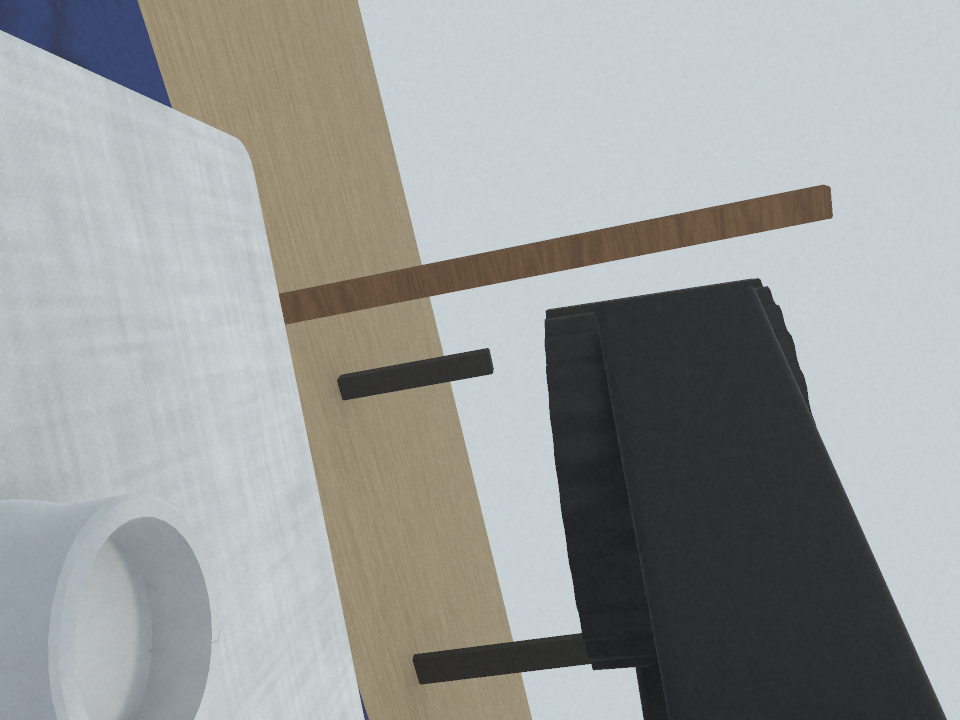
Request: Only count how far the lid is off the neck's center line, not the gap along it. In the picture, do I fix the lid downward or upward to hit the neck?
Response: Fix it downward in the picture.
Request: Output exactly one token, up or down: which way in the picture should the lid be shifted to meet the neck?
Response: down
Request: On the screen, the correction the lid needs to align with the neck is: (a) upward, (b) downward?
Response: (b) downward
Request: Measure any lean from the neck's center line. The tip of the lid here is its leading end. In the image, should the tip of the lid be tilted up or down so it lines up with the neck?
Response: down
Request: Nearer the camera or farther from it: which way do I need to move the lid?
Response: Farther from it.
